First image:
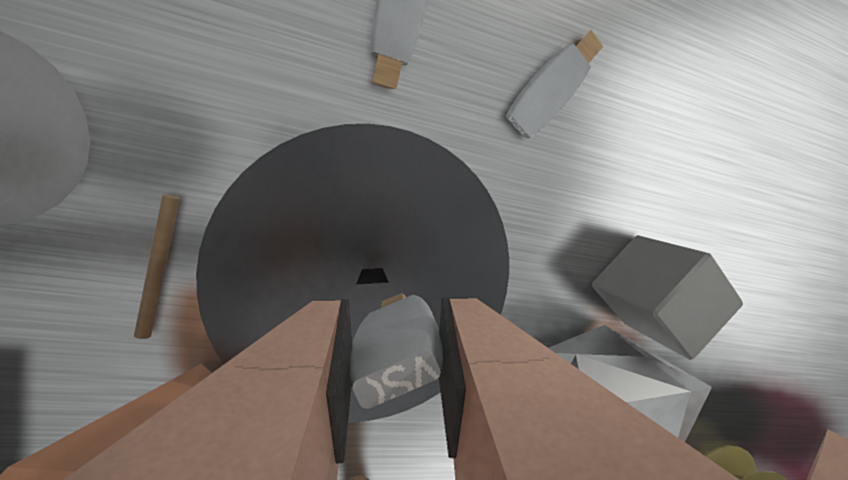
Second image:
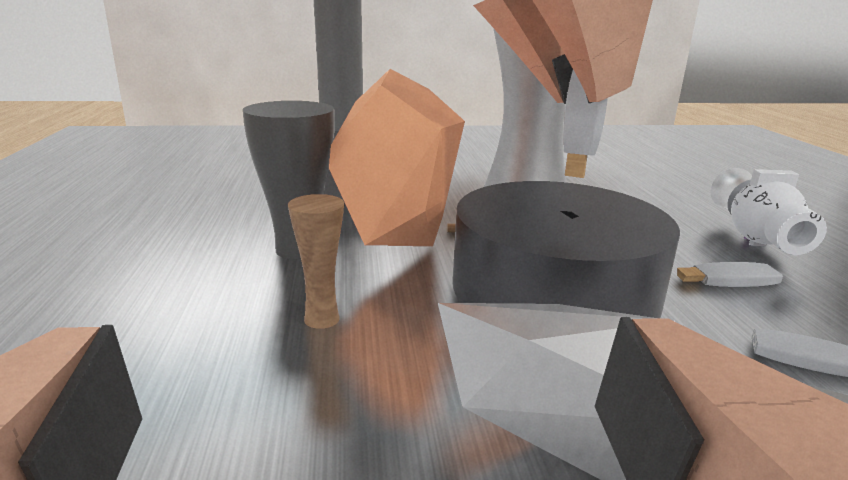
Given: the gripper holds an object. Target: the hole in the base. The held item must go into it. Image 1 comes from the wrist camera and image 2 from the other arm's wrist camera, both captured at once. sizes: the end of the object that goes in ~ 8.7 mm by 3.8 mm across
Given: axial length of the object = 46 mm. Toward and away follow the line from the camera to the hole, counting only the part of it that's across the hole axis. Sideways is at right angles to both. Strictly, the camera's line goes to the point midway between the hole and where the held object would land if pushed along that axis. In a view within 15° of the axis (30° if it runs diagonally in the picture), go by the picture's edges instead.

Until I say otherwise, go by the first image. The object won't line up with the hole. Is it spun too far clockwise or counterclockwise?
It's spun 22° too far counterclockwise.

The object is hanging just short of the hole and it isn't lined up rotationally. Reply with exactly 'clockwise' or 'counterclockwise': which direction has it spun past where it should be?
counterclockwise

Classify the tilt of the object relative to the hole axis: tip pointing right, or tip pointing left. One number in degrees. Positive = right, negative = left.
7

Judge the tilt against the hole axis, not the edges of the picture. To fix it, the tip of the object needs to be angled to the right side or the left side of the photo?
It needs to be angled to the left side.

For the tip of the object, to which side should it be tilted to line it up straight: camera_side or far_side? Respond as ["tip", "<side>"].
["tip", "camera_side"]

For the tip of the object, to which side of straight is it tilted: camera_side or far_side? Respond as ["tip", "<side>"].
["tip", "far_side"]

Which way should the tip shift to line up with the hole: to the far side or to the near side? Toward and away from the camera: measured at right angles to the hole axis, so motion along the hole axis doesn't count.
near side

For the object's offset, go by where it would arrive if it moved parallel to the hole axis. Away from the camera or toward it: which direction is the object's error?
Away from the camera.

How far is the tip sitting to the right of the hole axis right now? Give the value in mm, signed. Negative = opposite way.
2
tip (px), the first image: [394, 303]
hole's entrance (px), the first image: [372, 276]
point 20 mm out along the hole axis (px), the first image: [383, 298]
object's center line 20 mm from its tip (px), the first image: [395, 326]
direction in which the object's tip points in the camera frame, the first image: [-0.08, -0.09, 0.99]
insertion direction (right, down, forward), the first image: [-0.26, -0.21, 0.94]
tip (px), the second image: [575, 176]
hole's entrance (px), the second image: [570, 214]
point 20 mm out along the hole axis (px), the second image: [576, 169]
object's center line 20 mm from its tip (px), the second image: [582, 127]
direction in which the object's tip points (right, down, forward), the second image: [-0.08, 0.98, 0.19]
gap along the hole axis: 18 mm
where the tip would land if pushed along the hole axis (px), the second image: [570, 217]
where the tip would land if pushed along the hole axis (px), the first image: [383, 282]

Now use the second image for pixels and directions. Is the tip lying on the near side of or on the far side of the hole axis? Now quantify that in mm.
near side, 4 mm

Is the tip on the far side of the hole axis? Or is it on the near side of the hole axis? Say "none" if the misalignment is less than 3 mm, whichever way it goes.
near side
